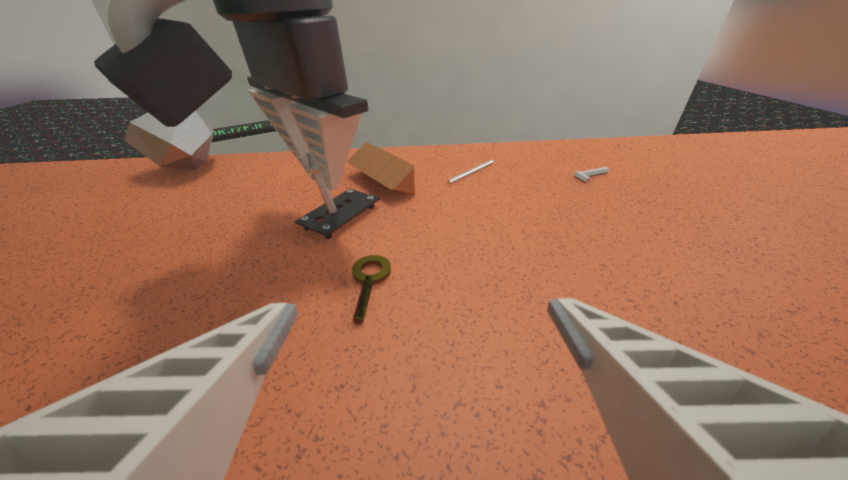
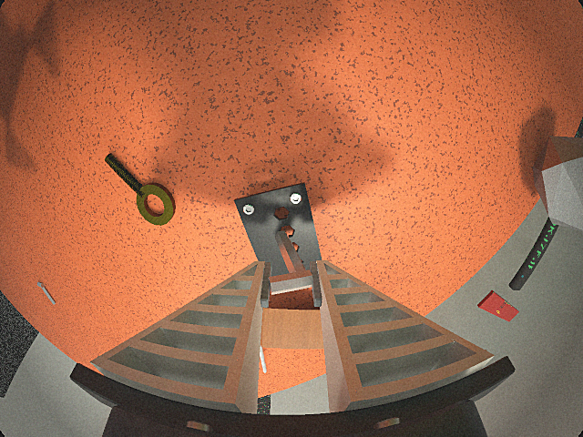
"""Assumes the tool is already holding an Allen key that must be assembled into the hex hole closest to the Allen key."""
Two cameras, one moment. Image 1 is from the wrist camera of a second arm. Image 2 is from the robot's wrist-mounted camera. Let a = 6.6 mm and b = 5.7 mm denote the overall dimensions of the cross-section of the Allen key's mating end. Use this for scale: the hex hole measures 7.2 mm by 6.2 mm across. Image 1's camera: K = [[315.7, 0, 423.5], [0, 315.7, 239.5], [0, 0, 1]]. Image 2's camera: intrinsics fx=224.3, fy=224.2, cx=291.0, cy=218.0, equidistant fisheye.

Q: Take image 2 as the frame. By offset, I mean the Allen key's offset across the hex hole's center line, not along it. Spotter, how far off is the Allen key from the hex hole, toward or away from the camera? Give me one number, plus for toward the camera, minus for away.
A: -1.8 mm
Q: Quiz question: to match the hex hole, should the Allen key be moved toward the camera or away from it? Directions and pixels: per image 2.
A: Toward it
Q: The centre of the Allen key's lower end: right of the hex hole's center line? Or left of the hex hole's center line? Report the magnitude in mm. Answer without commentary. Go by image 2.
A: left, 2.8 mm
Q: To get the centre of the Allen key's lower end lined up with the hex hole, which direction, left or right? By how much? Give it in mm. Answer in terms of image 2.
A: right, 2.8 mm
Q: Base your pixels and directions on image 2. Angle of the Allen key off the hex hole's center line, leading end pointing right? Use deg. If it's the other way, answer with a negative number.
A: -14
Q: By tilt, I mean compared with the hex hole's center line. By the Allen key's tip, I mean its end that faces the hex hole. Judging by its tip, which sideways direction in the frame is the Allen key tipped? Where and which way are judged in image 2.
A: Left
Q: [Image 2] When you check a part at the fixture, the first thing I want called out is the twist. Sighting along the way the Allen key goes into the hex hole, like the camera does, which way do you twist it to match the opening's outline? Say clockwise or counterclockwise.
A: counterclockwise
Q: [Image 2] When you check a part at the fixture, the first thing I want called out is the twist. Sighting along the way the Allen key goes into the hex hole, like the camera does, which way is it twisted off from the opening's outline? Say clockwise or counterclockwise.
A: clockwise
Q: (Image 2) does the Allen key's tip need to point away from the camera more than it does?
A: no
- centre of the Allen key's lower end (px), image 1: (332, 212)
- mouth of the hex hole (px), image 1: (329, 212)
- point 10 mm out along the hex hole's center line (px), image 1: (326, 201)
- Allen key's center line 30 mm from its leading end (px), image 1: (318, 174)
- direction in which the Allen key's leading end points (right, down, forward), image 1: [0.22, 0.86, 0.47]
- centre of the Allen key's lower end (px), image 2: (281, 235)
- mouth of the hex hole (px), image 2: (287, 231)
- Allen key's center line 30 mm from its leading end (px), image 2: (299, 274)
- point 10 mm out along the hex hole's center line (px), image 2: (287, 243)
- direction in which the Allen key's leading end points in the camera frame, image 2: [-0.26, -0.42, 0.87]
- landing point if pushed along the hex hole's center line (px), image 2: (281, 234)
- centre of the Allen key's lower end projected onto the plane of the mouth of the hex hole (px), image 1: (333, 213)
